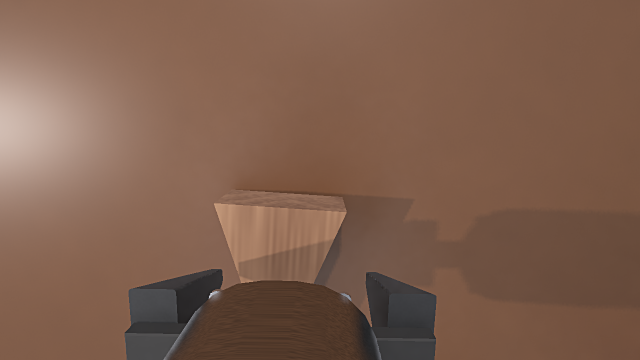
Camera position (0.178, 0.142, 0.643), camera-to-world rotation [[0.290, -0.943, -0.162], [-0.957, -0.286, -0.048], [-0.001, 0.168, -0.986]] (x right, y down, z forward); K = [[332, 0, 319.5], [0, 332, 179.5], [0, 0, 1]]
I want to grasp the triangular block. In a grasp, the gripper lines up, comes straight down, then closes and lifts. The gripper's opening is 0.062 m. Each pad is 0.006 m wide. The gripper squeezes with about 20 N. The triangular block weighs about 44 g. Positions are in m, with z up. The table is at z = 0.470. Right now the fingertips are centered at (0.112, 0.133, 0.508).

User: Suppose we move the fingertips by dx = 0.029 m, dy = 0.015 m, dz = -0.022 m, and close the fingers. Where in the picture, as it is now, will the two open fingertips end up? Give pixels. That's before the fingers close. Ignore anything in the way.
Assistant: (219, 193) and (347, 195)

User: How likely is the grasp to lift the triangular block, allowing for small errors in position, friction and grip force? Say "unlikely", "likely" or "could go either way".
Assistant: could go either way

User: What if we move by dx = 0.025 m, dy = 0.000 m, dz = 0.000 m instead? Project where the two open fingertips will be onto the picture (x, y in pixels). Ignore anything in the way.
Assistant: (237, 222) and (384, 225)

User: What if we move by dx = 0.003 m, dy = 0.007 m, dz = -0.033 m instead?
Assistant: (229, 238) and (346, 240)
